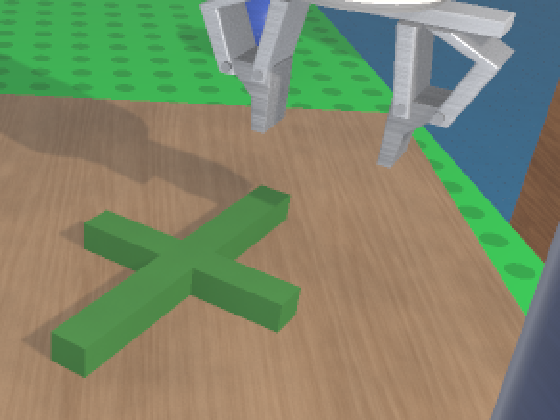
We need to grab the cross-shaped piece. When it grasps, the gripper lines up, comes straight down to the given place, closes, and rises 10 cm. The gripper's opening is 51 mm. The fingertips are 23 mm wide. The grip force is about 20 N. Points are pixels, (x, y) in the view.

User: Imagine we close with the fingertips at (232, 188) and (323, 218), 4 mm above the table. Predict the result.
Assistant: It's held firmly, and lifts cleanly.
